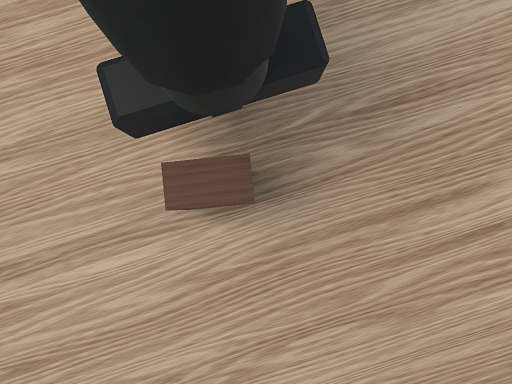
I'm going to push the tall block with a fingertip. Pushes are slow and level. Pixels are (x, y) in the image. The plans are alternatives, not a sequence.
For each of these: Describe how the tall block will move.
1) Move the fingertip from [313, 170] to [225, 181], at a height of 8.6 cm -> It starts to tip over.
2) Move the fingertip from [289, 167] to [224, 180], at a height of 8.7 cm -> It starts to tip over.
